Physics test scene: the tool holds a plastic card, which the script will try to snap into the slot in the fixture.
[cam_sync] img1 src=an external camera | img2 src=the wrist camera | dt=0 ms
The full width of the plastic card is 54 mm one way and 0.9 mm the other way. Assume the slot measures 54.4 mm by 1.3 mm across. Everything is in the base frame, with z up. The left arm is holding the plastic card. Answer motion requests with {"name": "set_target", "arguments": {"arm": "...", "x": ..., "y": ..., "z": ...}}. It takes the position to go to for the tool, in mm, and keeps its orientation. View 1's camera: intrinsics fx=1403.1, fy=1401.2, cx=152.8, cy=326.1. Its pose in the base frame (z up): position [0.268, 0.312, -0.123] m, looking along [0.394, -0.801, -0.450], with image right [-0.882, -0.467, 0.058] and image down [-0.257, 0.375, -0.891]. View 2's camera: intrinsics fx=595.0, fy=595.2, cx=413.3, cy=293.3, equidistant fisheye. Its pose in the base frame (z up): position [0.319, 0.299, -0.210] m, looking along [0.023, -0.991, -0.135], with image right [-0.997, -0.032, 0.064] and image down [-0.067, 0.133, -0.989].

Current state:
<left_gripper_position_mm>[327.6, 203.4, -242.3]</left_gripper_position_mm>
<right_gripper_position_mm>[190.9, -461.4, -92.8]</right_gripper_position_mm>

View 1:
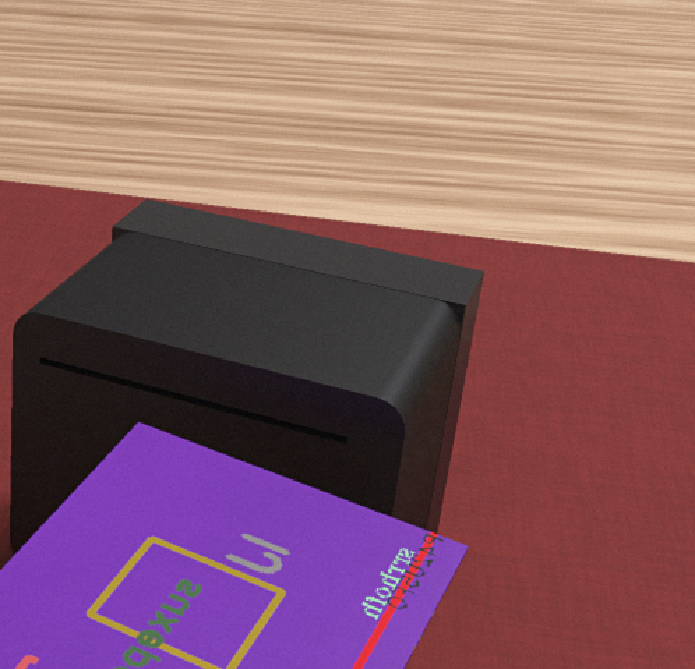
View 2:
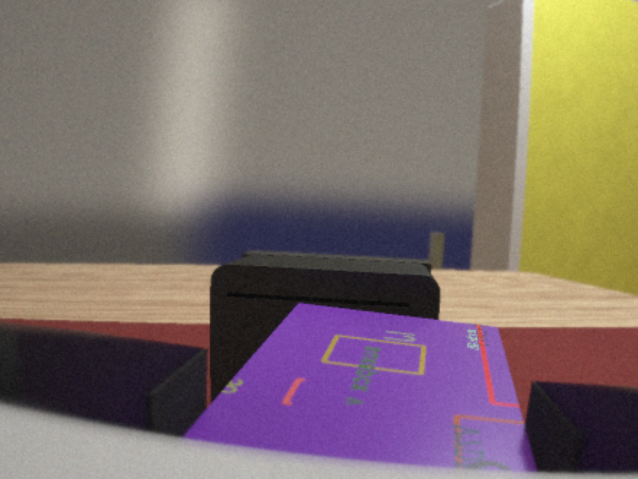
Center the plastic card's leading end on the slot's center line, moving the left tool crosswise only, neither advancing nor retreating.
{"name": "set_target", "arguments": {"arm": "left", "x": 350.7, "y": 205.2, "z": -241.2}}
